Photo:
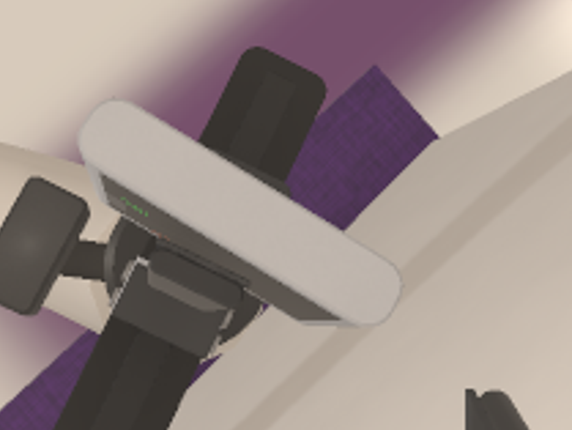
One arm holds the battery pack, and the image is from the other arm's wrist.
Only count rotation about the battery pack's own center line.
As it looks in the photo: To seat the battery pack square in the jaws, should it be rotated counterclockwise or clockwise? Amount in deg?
5 deg counterclockwise

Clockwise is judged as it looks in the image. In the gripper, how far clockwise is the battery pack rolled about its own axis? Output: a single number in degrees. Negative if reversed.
5
